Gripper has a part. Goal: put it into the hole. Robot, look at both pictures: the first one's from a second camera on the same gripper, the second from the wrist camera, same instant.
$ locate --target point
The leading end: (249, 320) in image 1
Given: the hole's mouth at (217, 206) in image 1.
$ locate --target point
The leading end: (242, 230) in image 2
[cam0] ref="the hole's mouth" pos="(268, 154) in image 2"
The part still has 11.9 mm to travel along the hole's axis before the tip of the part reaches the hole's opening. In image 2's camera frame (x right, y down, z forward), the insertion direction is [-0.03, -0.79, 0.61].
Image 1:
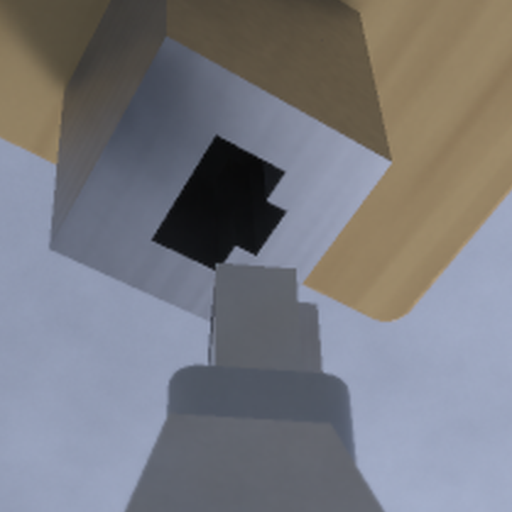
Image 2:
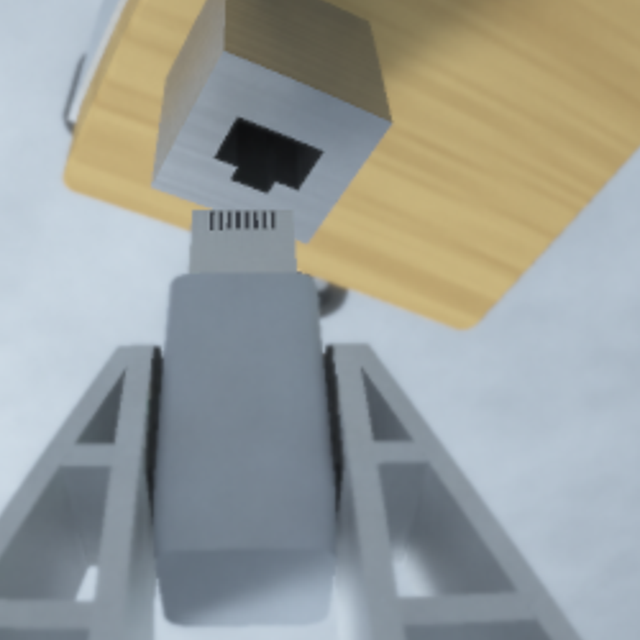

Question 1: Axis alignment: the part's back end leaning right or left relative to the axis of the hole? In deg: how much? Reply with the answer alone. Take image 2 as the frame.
right, 0.3°
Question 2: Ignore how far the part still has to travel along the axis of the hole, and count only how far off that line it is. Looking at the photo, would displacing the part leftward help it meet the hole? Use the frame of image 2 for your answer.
No
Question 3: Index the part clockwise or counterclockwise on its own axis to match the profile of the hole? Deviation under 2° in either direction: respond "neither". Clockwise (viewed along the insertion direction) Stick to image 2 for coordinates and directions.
clockwise
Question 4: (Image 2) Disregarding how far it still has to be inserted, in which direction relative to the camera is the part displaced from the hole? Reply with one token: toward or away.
away
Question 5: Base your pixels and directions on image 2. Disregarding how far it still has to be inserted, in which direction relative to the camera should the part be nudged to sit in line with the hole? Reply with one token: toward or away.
toward
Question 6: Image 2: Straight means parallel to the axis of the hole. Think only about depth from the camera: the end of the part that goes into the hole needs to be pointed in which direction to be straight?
Toward the camera
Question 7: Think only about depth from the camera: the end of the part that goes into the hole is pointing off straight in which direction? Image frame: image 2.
Away from the camera
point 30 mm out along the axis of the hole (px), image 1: (229, 436)
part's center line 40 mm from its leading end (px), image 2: (244, 512)
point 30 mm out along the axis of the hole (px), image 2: (274, 323)
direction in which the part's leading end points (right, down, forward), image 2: [-0.03, -0.77, 0.63]
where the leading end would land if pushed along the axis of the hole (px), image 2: (242, 171)
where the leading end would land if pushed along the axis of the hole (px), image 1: (243, 239)
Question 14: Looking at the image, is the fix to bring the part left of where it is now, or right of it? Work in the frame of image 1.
The fix is to bring it left.
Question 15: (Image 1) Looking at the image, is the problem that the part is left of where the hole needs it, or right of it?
It's right of it.
